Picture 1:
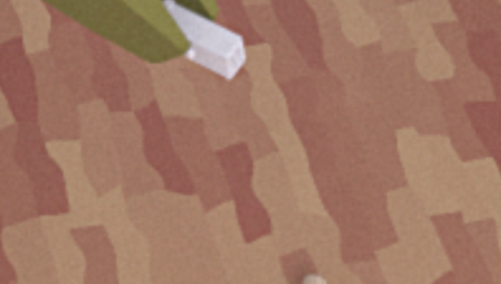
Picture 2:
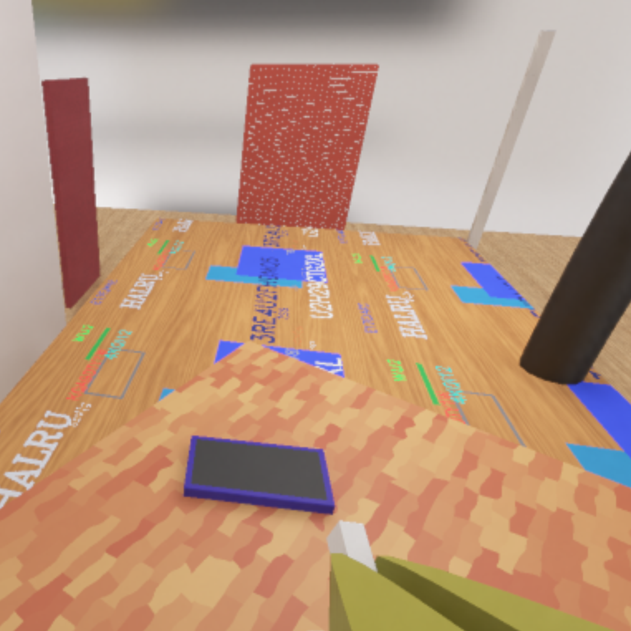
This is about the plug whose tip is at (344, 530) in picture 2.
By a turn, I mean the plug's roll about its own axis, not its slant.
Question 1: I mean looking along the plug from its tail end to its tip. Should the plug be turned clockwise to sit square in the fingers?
no
